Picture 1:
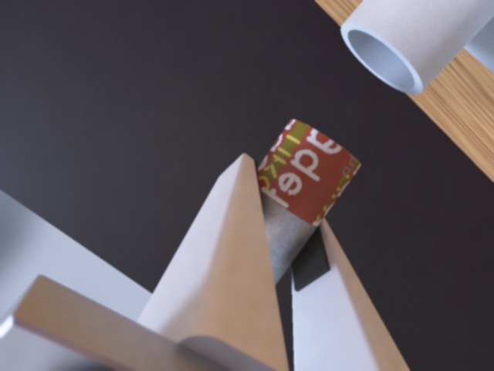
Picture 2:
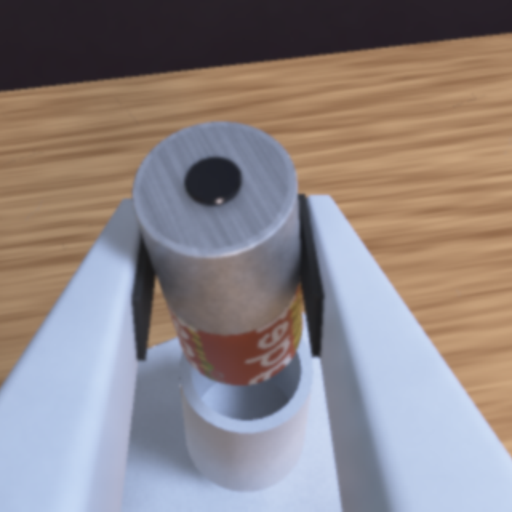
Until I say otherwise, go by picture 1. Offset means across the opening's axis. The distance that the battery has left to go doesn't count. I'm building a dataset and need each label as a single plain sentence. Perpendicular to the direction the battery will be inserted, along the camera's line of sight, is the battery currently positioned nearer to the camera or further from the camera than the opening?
It is positioned nearer to the camera.

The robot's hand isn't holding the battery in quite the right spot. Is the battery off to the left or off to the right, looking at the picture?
It's off to the right.

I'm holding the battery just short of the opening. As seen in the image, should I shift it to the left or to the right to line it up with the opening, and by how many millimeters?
To the left, 4.7 mm

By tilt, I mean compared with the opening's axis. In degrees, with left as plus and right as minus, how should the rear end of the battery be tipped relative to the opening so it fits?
+7.6°

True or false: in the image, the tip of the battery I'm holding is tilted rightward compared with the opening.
False

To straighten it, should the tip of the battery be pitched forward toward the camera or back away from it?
The tip should be pitched forward toward the camera.
